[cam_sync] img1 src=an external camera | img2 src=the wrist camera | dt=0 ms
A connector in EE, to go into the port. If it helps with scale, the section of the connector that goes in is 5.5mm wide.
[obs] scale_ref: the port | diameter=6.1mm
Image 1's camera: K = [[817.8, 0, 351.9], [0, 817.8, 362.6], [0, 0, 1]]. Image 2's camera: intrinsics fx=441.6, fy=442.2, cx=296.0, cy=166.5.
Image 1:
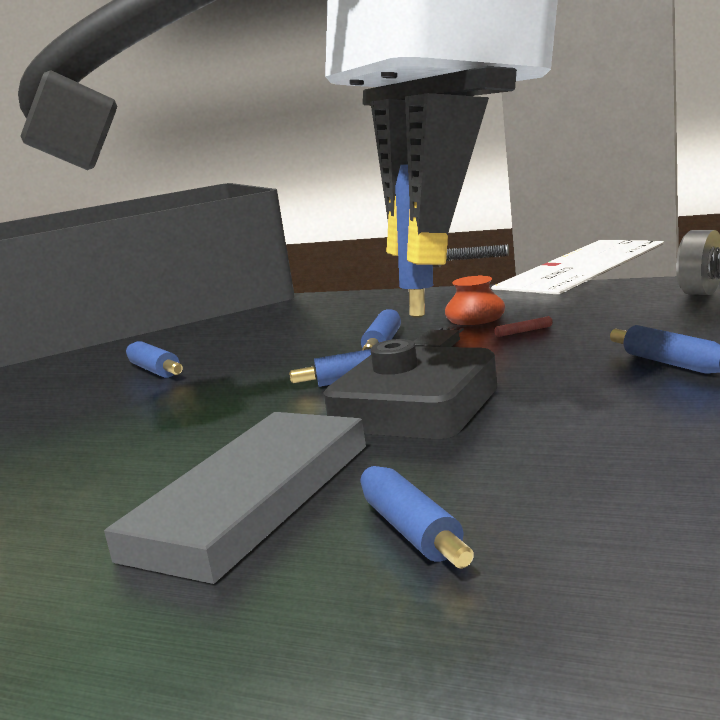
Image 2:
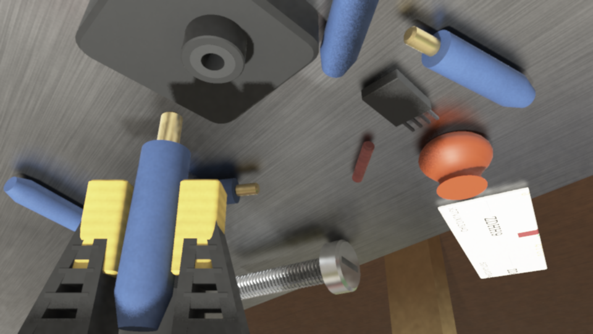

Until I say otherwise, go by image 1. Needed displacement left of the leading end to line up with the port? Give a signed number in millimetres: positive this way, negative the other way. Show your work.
Leading end at (417, 316), port at (392, 345)
Gap along the axis ≈ 12.0 mm
Pushed straight in, it lands at (421, 348)
Its miss has a component of 28.1 px right
Scale that way ≈ 2.75 px/mm
Offset = 28.1 / 2.75 = 10.2 mm
Answer: +10.2

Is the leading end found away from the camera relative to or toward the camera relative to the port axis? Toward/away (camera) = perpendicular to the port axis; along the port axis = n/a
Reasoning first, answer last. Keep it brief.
Image 1: leading end at (417, 316), port at (392, 345)
Image 2: leading end at (172, 115), port at (212, 61)
Let g be the gap along the axis, d the offset away from image 1's camera, and s the offset to the right in image 1
s ≈ 10.2 mm
In image 1 it looks 9.2 mm out along the axis: 0.96 g + 0.29 d - 0.01 s = 9.2
In image 2 it looks -8.0 mm across the axis (right is positive): 1.0 d - 0.04 s = -8.0
Solving: g = 12.0 mm, d = -7.6 mm
Answer: toward

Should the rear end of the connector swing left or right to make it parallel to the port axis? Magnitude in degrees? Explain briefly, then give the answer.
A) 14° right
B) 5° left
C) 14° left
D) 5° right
Leading end at (417, 316)
10 mm back along its center line: (416, 288)
If it were straight, that would be at (414, 289)
The difference has a component of 2.3 px right
At about 2.85 px/mm, that's 2.3 / 2.85 = 0.8 mm
Its rear end leans asin(0.8 / 10) = 5° that way, so its leading end points left
Answer: B
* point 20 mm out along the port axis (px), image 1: (385, 293)
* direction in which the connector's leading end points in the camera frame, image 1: [0.06, 0.96, 0.28]
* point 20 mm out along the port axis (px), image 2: (203, 122)
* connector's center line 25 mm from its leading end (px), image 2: (158, 204)
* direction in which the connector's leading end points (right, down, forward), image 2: [0.00, -0.88, 0.47]
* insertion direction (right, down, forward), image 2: [0.01, -0.84, 0.54]
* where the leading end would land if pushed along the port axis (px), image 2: (179, 81)

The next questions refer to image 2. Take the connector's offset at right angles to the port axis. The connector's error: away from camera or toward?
Away from the camera.

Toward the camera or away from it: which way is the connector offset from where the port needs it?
Away
